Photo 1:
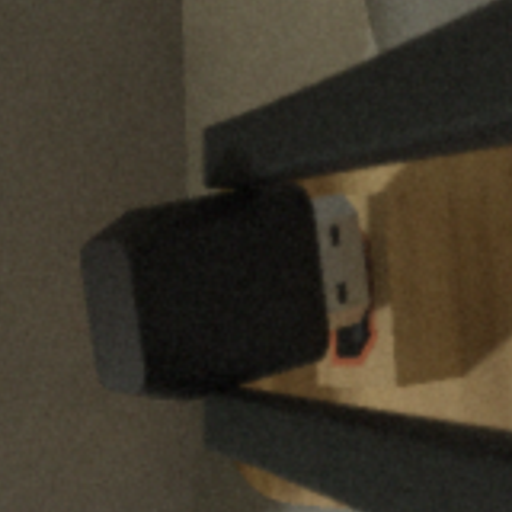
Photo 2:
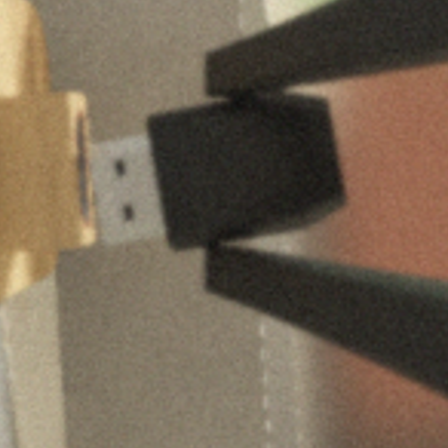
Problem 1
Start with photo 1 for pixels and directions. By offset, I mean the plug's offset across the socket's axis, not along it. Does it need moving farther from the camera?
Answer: Yes.
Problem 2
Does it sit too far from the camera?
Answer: No.
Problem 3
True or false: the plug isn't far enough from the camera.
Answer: True
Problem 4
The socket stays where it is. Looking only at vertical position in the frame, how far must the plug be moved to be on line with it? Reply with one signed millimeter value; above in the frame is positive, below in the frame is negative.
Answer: -4 mm
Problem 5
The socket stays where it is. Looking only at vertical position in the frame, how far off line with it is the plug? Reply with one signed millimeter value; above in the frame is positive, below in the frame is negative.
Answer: +4 mm
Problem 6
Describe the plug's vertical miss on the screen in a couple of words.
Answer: Too far up
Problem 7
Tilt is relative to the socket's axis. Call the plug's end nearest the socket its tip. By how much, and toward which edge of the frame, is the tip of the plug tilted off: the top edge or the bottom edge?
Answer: 7° toward the top edge
